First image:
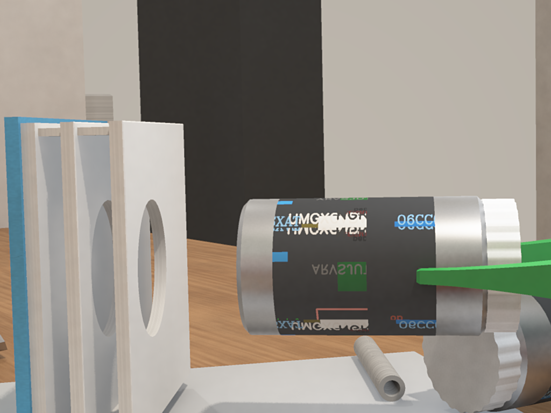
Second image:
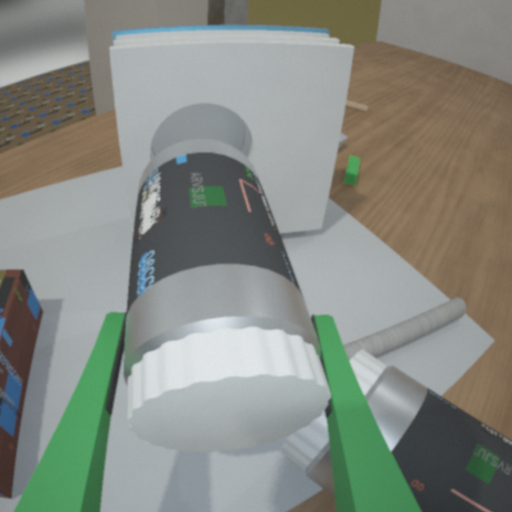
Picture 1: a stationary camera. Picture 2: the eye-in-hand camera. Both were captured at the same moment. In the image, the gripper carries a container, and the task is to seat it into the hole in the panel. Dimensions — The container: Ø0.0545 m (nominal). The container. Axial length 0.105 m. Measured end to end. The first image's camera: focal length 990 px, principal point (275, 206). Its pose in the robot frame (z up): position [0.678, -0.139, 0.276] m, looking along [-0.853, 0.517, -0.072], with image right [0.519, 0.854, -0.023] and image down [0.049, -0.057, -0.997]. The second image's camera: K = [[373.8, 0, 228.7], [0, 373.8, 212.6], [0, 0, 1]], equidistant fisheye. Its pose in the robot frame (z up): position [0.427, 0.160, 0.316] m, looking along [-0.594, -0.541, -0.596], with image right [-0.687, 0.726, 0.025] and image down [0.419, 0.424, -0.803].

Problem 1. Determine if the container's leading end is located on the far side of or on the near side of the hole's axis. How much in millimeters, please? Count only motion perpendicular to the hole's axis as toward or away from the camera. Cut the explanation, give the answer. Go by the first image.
Near side, 6 mm
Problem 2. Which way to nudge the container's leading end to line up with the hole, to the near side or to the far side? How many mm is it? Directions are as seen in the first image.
Far side, 6 mm
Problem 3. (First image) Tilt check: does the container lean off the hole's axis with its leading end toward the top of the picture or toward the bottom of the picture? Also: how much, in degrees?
0°
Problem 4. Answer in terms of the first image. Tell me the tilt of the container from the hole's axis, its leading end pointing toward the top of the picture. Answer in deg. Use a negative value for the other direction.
0
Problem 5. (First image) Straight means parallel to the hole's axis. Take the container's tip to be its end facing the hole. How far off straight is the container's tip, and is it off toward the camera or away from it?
3°, away from the camera
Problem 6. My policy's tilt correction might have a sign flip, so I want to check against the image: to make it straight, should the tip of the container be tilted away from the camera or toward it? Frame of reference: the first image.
The tip should be tilted toward the camera.
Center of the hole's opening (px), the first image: (153, 267)
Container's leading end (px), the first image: (247, 266)
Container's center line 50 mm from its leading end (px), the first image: (371, 266)
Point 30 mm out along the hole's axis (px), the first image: (225, 266)
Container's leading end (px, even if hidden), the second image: (198, 191)
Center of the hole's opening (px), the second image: (202, 152)
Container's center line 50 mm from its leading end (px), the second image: (209, 271)
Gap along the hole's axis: 40 mm
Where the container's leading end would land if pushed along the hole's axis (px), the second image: (190, 151)
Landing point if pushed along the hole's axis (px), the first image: (149, 268)
